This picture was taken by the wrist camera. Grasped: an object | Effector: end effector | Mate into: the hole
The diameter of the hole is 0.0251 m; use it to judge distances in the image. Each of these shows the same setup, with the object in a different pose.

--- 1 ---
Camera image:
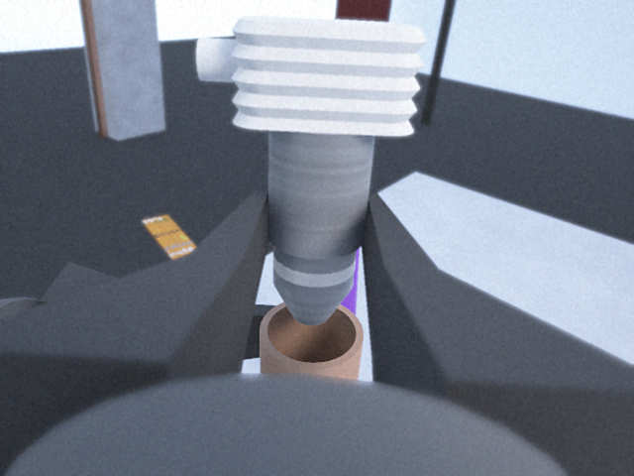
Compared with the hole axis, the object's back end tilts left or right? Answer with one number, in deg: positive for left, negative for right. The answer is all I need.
0
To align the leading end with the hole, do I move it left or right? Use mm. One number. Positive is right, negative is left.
0.5
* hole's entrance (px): (311, 329)
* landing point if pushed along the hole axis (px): (310, 322)

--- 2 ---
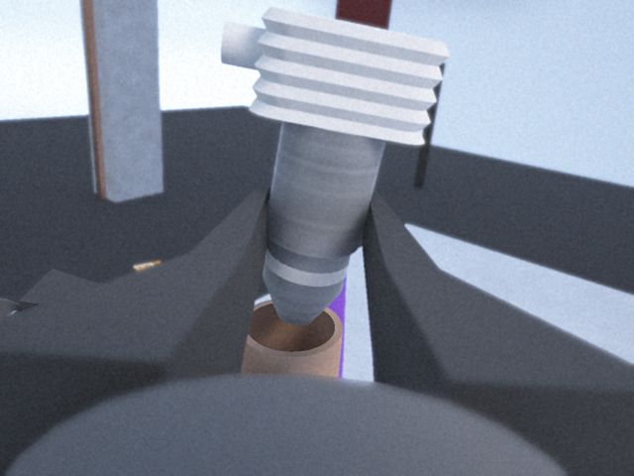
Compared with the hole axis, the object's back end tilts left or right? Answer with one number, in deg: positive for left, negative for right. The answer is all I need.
-8
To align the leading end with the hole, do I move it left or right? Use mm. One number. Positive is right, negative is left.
-1.2
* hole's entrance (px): (290, 324)
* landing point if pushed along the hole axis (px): (295, 321)

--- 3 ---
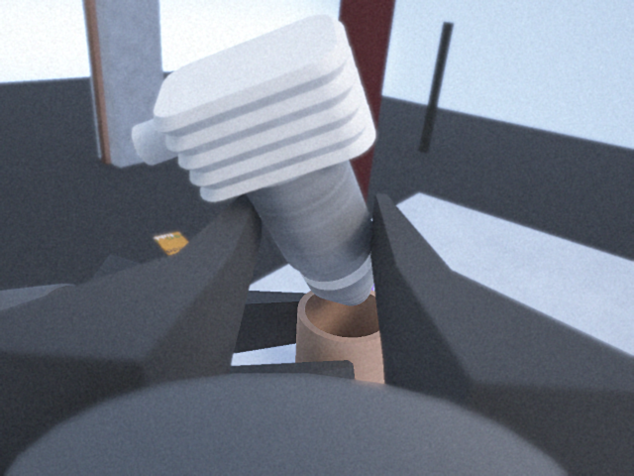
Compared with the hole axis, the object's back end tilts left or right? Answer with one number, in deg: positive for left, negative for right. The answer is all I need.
20
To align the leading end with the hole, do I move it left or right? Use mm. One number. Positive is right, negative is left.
-1.5
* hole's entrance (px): (346, 310)
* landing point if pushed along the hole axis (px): (352, 305)
